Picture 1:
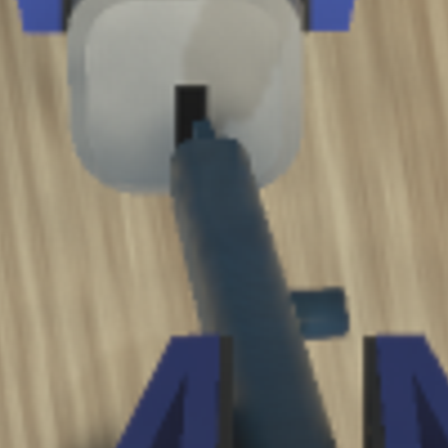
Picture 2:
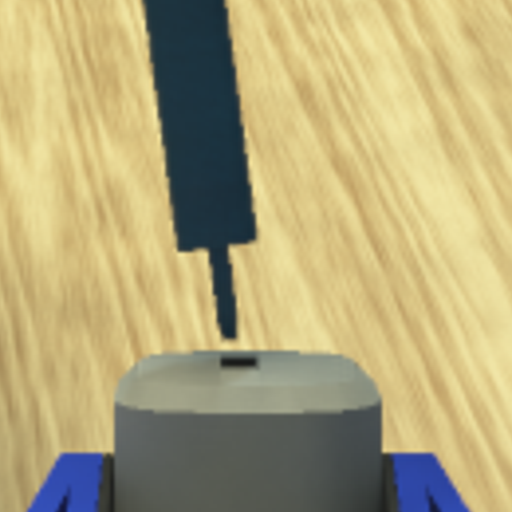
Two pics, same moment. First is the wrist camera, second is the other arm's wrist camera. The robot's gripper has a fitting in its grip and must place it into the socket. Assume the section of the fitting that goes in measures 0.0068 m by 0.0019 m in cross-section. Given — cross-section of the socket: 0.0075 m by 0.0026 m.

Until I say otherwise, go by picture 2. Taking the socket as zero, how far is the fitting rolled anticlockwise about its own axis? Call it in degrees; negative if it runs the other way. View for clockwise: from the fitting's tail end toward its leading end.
0
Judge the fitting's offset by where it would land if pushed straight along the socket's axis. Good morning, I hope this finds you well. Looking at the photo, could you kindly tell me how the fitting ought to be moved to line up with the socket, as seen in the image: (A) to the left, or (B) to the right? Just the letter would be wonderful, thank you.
B
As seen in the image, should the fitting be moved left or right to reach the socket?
Right
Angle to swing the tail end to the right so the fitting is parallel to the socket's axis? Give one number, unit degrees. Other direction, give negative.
8
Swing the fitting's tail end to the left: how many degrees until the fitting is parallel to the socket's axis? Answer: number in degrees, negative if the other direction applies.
-8
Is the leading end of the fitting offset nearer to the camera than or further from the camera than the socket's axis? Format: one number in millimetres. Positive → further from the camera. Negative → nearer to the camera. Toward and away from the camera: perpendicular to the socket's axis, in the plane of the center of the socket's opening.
1.2
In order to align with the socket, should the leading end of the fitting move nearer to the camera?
Yes
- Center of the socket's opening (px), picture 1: (191, 124)
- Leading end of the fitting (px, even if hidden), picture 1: (199, 143)
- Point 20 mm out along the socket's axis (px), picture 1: (185, 210)
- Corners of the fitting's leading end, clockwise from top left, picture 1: (192, 121), (206, 120), (207, 165), (193, 166)
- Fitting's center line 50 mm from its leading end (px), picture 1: (266, 394)
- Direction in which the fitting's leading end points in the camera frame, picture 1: [-0.11, -0.38, 0.92]
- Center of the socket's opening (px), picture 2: (239, 362)
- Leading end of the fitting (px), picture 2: (230, 337)
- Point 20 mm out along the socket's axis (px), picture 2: (239, 145)
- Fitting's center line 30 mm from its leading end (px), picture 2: (186, 14)
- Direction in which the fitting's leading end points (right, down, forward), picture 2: [0.13, 0.99, 0.07]
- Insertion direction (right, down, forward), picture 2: [0.00, 1.00, 0.07]
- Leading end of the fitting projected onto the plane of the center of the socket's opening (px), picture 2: (230, 360)
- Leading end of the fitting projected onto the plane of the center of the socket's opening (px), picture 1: (200, 134)
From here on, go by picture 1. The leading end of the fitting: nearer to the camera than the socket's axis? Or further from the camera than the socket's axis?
Further
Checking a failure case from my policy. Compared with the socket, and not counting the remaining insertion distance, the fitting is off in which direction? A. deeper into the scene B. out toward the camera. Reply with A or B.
A
